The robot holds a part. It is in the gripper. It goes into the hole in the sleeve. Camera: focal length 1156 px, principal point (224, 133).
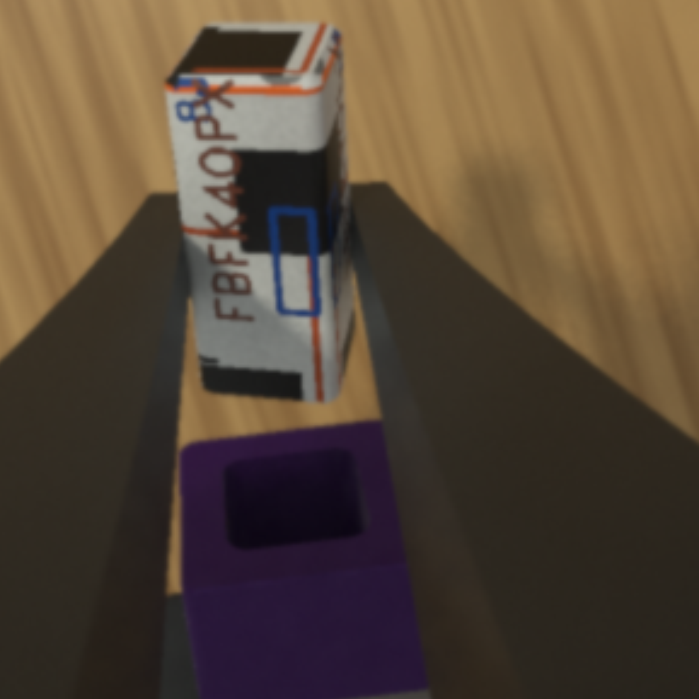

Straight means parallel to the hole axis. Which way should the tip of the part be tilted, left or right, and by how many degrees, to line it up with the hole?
Right, 1.6 degrees

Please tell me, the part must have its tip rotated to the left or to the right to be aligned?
To the right.

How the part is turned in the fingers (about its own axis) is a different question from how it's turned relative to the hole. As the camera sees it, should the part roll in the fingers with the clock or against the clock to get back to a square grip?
against the clock

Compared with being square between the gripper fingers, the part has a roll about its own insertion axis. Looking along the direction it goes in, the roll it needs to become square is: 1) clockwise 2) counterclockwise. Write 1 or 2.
2

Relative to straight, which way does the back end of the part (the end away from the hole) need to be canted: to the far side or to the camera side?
Far side

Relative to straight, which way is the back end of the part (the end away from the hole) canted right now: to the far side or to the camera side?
Camera side

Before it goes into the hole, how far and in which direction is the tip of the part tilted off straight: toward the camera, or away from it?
5.1° away from the camera

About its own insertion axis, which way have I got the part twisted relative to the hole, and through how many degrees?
Clockwise, through 16.3 degrees.

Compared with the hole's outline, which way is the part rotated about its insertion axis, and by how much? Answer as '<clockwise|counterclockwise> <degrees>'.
clockwise 16.3

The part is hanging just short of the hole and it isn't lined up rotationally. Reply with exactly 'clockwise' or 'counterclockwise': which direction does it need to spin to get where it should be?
counterclockwise

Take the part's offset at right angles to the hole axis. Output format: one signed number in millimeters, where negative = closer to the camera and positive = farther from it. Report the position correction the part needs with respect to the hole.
8.6

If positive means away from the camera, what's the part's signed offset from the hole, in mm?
-8.6 mm
